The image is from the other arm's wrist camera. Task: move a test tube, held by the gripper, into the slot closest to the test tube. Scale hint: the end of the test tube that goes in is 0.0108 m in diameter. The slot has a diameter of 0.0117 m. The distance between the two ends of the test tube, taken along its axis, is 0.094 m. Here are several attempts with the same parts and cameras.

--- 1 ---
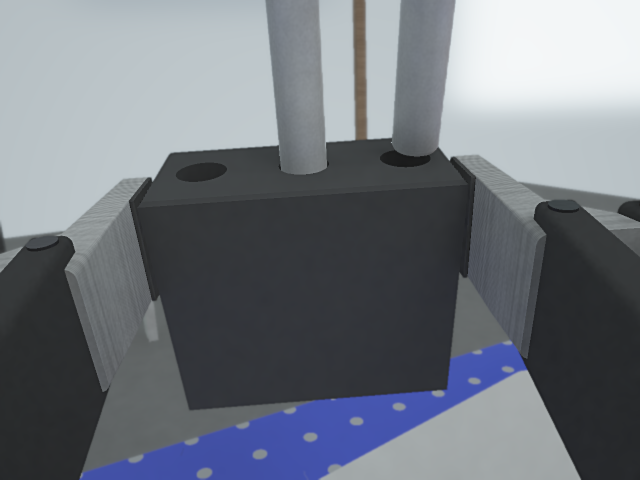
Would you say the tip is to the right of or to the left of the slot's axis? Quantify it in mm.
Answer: 2.1 mm right
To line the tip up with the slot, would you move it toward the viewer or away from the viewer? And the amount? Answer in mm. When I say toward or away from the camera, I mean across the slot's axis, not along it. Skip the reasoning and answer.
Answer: 1.2 mm toward
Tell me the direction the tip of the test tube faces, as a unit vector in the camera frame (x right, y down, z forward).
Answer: [0.03, 0.81, 0.58]

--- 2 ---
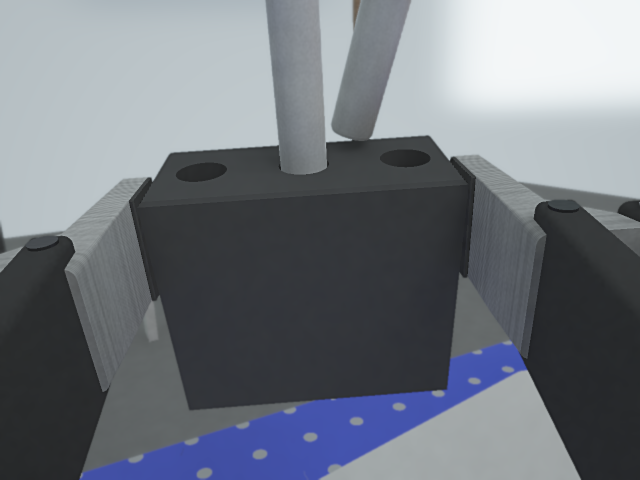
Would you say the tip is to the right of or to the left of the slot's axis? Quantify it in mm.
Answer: 13.1 mm left
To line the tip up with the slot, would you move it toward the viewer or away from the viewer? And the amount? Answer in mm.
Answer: 9.1 mm toward
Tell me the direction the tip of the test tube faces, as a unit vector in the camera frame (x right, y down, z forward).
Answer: [-0.22, 0.84, 0.50]
